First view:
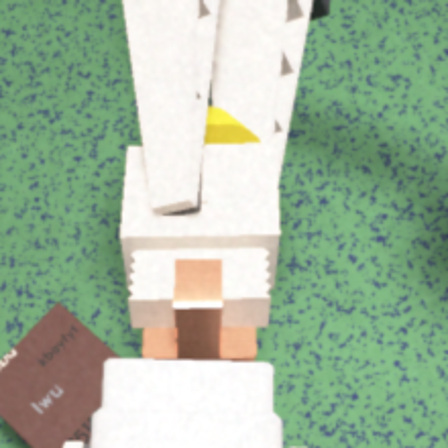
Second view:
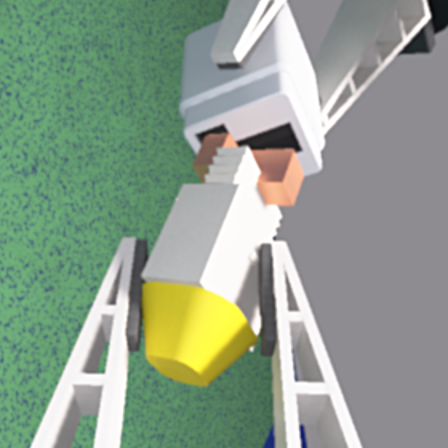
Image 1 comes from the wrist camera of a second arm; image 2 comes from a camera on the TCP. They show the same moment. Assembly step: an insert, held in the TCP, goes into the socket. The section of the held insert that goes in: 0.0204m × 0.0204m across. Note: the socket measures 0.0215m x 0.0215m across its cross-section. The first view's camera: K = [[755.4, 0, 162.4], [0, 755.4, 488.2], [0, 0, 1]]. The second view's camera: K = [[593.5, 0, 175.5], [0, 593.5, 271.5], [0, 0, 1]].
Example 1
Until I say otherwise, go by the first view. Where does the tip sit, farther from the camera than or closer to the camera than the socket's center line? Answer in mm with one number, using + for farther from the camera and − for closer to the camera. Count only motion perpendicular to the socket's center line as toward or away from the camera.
-2
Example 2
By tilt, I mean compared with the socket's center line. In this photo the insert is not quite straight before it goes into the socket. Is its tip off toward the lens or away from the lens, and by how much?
Toward the lens, 20°
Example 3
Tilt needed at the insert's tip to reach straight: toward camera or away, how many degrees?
Away, 20°
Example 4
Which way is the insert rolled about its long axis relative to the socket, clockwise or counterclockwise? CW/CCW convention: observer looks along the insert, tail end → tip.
clockwise
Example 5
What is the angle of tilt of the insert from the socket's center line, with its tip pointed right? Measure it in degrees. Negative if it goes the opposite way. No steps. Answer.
0
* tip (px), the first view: (198, 344)
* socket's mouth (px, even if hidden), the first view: (187, 382)
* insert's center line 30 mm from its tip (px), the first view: (200, 220)
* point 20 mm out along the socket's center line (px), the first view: (191, 274)
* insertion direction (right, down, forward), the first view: [-0.03, 0.99, -0.13]
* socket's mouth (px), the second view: (253, 151)
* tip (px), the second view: (259, 161)
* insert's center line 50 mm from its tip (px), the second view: (186, 346)
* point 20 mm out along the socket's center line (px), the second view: (255, 210)
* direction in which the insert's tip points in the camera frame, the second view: [0.36, -0.83, 0.42]
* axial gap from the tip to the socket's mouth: 6 mm
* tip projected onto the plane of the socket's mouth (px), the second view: (259, 144)
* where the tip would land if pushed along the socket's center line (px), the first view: (197, 379)
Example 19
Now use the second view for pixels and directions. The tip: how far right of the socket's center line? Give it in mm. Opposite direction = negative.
1
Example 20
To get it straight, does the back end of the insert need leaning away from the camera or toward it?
Toward the camera
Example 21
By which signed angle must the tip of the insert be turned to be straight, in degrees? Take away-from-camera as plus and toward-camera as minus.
+7°
